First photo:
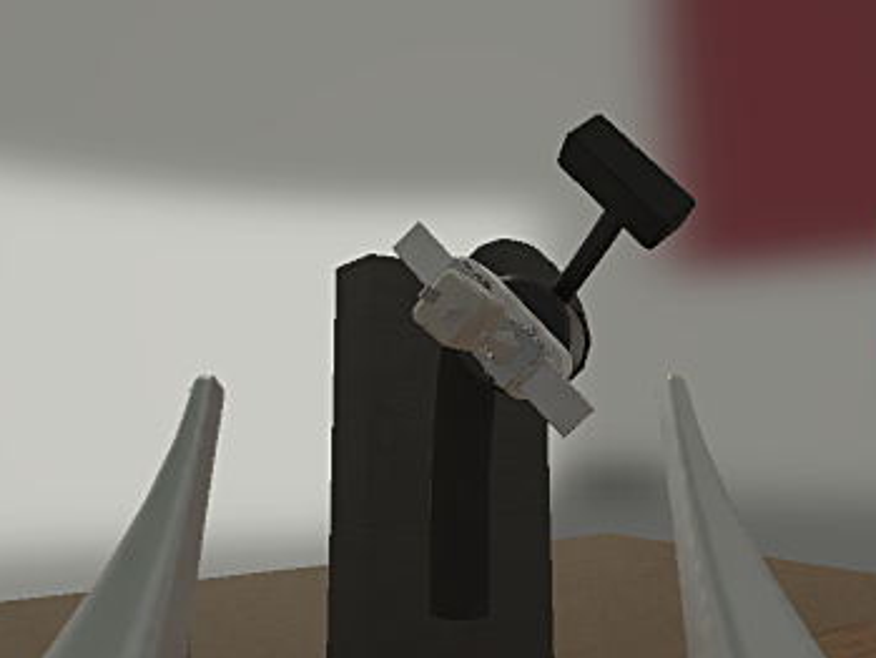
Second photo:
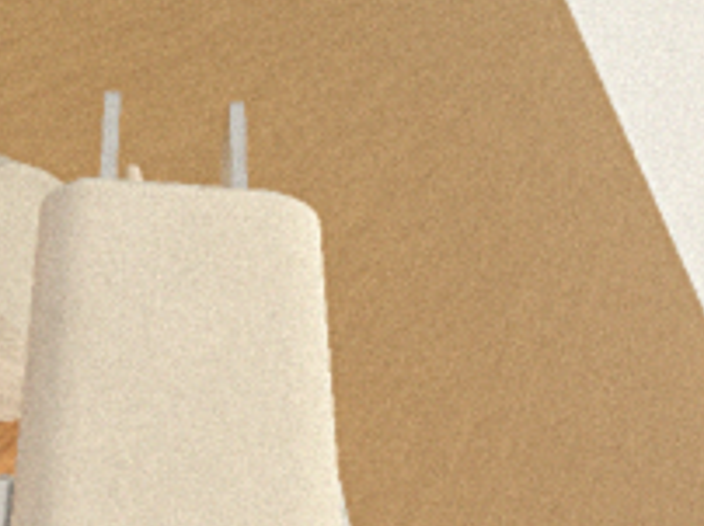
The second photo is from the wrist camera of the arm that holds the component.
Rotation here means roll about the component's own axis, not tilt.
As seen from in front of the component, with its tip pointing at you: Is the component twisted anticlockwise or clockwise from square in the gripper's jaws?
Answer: Anticlockwise

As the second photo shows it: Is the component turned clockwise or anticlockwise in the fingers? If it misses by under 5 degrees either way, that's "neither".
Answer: Clockwise
